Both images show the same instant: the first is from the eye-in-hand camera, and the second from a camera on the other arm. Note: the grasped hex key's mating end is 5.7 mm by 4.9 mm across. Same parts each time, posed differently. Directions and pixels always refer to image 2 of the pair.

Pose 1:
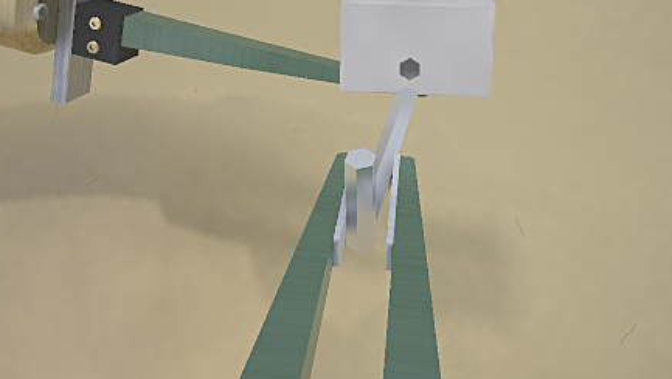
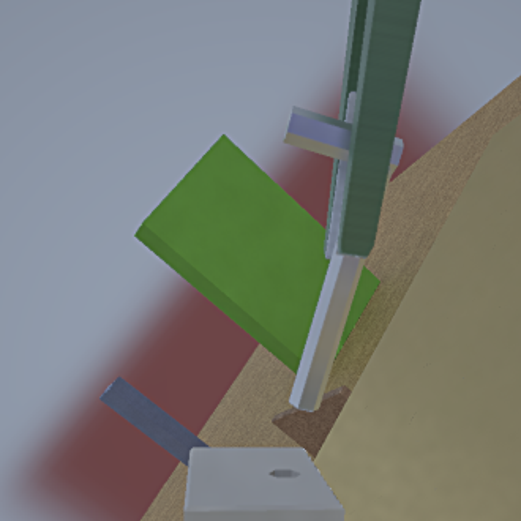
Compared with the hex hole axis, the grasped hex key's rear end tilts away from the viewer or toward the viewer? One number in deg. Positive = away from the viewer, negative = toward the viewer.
-7
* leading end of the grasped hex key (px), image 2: [303, 406]
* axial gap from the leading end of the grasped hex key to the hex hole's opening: 12 mm

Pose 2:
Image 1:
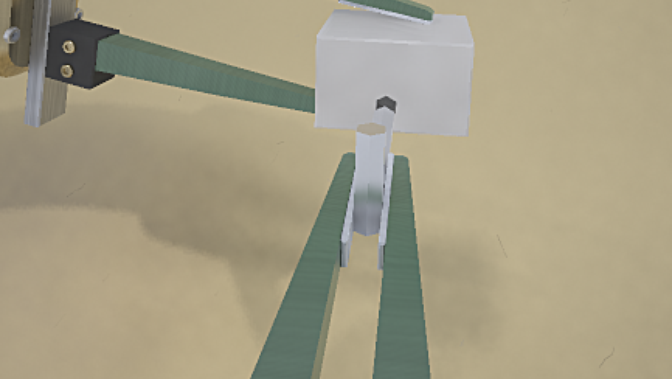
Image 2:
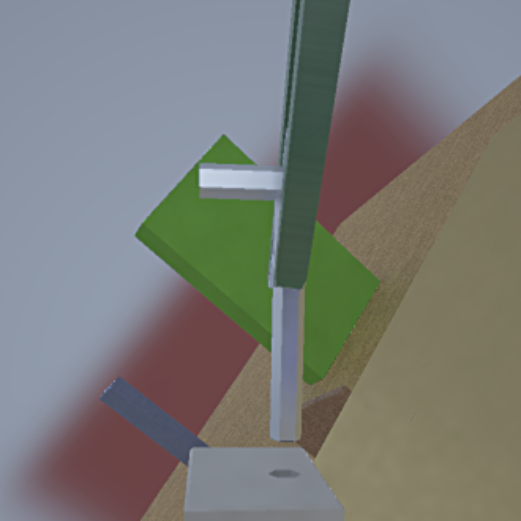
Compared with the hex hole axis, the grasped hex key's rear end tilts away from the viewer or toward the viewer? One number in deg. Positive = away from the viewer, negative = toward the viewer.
0
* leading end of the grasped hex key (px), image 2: [285, 439]
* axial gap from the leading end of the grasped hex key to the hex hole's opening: 6 mm

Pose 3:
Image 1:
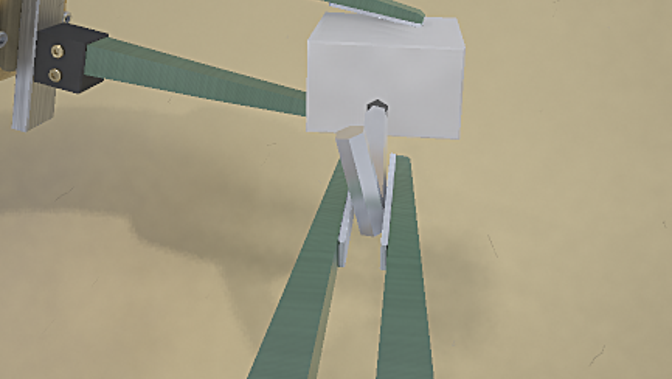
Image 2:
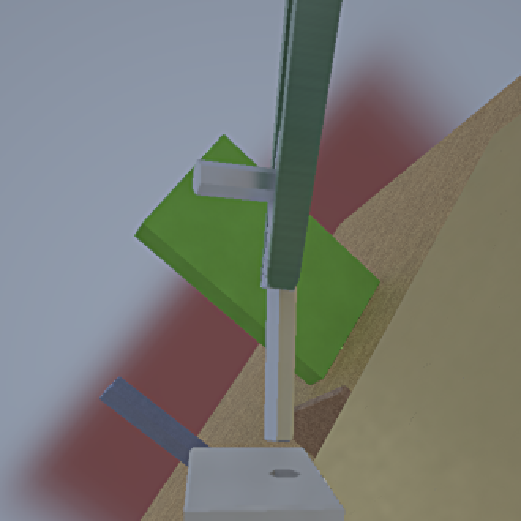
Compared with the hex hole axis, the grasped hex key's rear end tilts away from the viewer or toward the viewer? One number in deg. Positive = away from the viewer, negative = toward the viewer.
2
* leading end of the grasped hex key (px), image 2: [278, 440]
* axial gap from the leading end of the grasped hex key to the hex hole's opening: 6 mm

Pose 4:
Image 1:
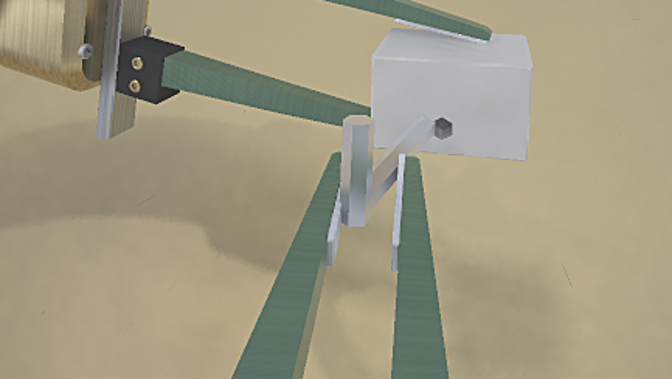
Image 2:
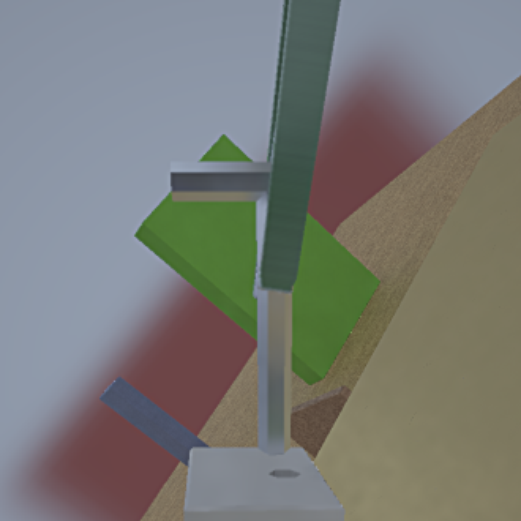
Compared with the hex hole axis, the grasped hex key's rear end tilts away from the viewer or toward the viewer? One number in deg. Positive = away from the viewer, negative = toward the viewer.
-11
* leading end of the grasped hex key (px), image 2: [274, 450]
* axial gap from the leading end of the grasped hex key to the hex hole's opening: 5 mm

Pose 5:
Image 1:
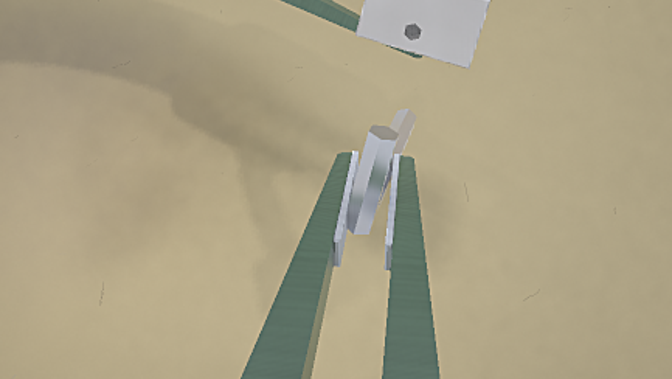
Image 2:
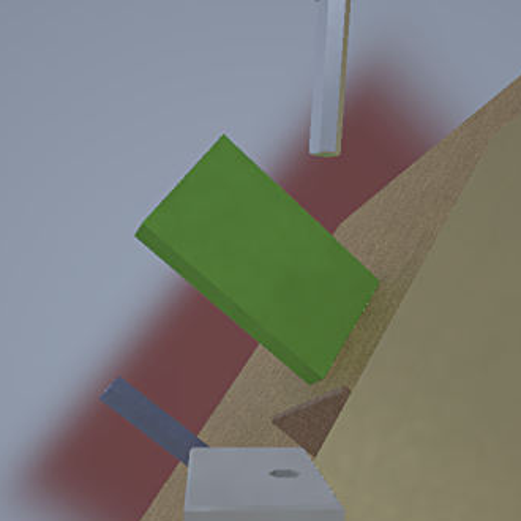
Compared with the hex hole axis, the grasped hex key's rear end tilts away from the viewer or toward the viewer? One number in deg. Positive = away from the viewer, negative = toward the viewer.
-5
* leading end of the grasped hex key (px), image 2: [324, 155]
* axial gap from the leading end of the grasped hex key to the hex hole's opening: 57 mm
